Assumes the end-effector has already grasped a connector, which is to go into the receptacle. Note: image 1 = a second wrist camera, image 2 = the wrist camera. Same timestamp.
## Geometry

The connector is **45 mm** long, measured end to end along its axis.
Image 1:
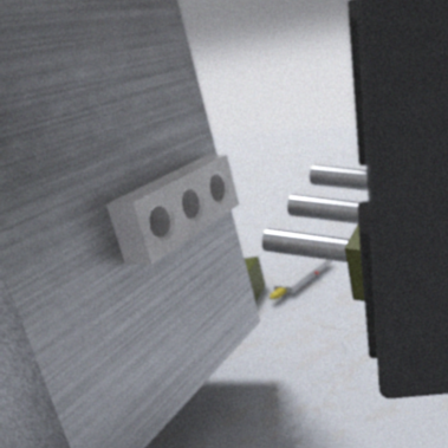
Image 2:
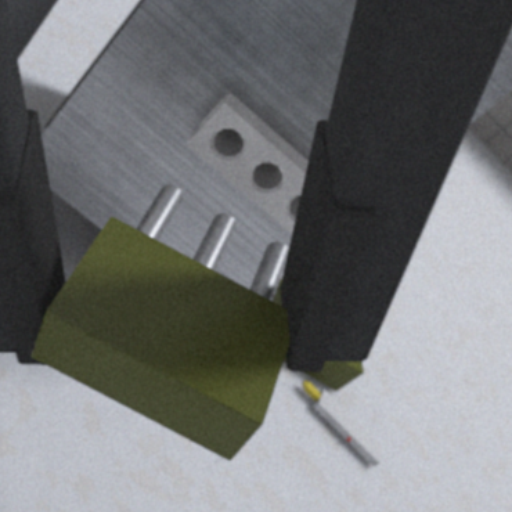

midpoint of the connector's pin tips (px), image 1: (292, 205)
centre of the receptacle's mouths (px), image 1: (193, 203)
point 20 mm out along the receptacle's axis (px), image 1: (269, 197)
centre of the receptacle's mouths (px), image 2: (266, 177)
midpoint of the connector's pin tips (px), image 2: (224, 222)
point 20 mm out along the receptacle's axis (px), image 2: (256, 220)
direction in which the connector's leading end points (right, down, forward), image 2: [0.32, -0.64, 0.70]
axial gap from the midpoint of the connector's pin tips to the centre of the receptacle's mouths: 0.0289 m
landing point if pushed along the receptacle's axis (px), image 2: (244, 158)
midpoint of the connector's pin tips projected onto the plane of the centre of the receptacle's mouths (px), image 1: (176, 213)
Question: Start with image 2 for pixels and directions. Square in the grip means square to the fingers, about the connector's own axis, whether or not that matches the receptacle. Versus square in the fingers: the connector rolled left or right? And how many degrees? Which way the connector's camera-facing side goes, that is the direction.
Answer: right, 19 deg
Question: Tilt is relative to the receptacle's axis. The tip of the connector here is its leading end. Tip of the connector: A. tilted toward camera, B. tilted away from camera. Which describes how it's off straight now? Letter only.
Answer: A
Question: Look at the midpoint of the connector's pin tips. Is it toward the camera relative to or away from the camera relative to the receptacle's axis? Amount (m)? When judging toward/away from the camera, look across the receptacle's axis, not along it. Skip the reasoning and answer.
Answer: toward, 0.0031 m
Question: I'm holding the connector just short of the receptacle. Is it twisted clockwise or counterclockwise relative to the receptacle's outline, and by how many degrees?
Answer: Counterclockwise, 16 degrees.
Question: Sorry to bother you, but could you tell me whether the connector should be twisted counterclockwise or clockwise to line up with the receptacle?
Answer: Clockwise
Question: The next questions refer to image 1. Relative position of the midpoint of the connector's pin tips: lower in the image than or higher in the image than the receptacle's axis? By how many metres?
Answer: lower, 0.0021 m
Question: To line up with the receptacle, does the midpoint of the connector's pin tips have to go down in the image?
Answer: no
